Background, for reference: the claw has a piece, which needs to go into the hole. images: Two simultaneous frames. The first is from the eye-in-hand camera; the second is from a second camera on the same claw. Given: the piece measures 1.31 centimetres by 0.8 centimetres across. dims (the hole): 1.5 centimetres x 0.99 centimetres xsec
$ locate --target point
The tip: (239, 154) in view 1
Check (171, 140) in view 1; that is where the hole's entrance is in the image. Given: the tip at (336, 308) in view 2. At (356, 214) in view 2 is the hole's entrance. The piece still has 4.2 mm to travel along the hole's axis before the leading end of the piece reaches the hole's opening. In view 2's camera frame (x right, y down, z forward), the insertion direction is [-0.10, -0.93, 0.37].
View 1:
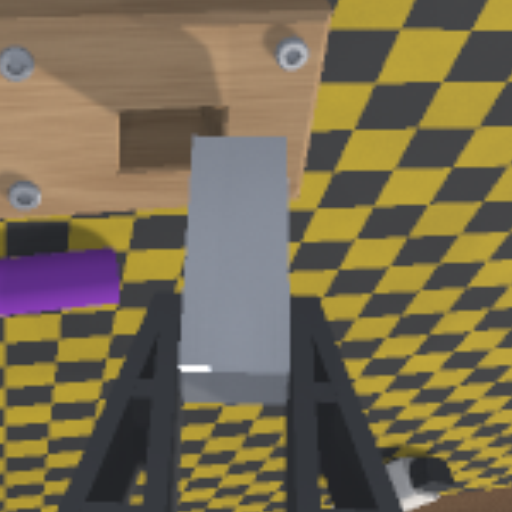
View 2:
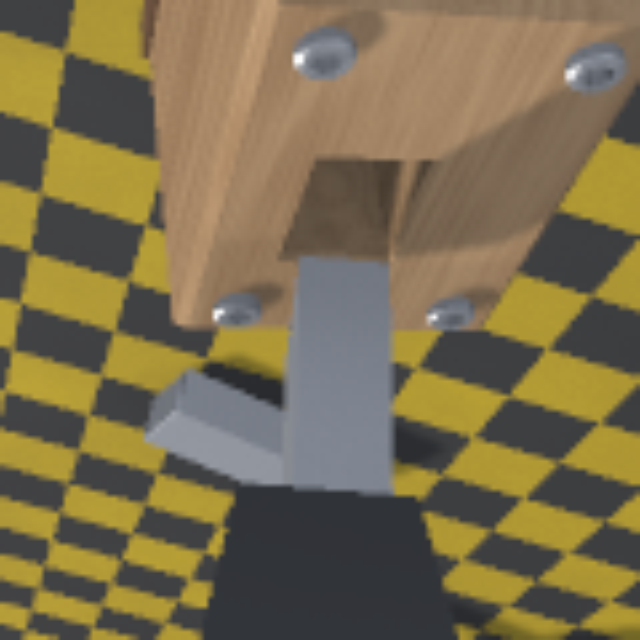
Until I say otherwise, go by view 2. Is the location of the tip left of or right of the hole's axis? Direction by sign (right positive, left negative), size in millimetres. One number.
-2.9

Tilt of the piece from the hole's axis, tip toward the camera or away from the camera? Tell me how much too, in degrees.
15 degrees away

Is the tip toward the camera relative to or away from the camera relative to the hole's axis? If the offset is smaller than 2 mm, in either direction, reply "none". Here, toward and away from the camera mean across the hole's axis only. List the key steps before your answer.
View 2: tip at (336, 308), hole at (356, 214)
View 1: tip at (239, 154), hole at (171, 140)
Let g be the gap along the axis, d the offset away from view 2's camera, and s the offset to the right in view 2
s ≈ -2.9 mm
In view 2 it looks 8.1 mm out along the axis: 0.84 g + 0.54 d + 0.01 s = 8.1
In view 1 it looks 8.7 mm across the axis (right is positive): 1.0 d - 0.02 s = 8.7
Solving: g = 4.1 mm, d = 8.6 mm
Answer: Away

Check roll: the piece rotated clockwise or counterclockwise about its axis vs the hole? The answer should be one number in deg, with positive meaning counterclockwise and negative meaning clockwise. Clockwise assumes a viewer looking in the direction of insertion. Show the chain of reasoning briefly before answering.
Across its tip, its midline runs from (297, 304) to (375, 311)
Matched to the hole, that would run from (298, 302) to (374, 314)
So it's rolled about 6° counterclockwise
Answer: 6

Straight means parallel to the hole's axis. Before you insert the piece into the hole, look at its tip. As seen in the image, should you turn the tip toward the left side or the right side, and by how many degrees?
The left side, 6 degrees
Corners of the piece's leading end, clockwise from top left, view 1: (195, 135), (283, 137), (281, 173), (196, 171)
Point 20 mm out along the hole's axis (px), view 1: (198, 229)
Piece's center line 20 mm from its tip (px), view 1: (236, 264)
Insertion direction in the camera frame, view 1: [-0.20, -0.69, 0.69]
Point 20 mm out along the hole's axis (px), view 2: (384, 417)
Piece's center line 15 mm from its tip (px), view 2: (334, 433)
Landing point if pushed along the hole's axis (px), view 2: (331, 269)
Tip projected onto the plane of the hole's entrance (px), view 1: (233, 138)
